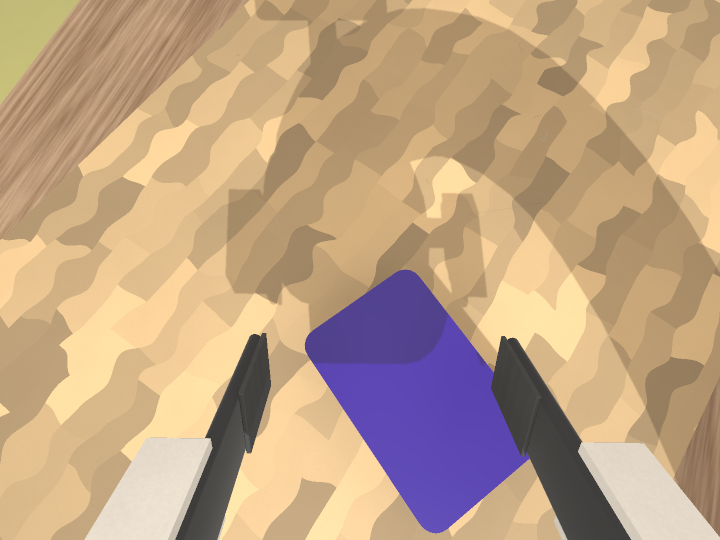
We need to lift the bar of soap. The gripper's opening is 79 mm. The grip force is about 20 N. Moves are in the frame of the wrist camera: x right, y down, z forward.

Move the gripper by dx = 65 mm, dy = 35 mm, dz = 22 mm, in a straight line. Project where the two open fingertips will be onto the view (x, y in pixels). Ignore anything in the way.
(443, 432) and (637, 434)

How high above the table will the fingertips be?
10 mm

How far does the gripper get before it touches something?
About 28 mm
